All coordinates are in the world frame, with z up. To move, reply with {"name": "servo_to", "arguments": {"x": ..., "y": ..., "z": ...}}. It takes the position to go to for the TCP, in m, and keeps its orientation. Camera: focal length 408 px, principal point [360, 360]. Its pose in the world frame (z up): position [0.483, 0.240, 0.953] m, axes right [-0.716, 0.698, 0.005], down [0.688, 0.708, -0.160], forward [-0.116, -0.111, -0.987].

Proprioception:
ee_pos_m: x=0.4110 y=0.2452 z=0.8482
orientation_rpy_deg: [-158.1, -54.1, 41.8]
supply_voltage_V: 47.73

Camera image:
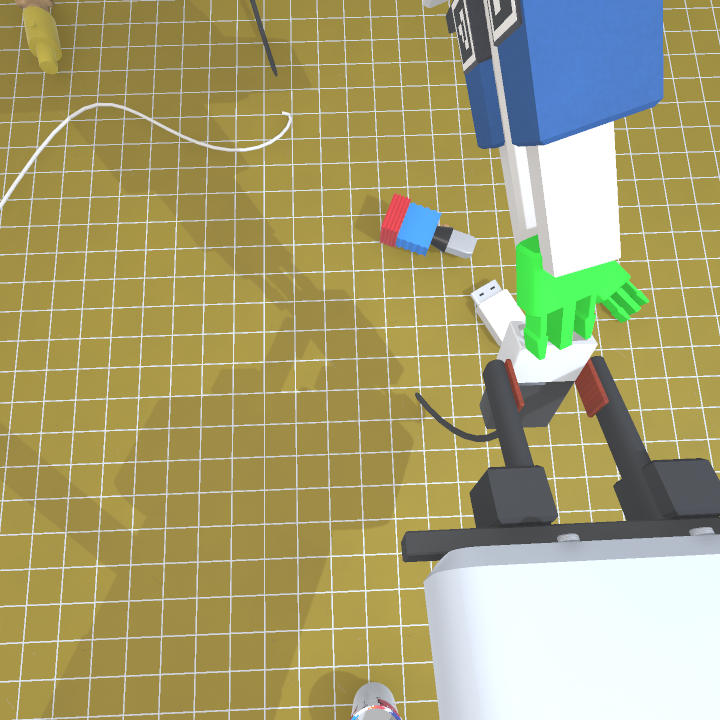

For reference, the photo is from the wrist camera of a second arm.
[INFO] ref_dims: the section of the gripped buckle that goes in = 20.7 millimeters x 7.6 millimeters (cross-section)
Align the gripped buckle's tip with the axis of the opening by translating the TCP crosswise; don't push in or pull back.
{"name": "servo_to", "arguments": {"x": 0.4053, "y": 0.2419, "z": 0.8442}}
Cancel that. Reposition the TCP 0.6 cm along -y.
{"name": "servo_to", "arguments": {"x": 0.4110, "y": 0.2392, "z": 0.8482}}
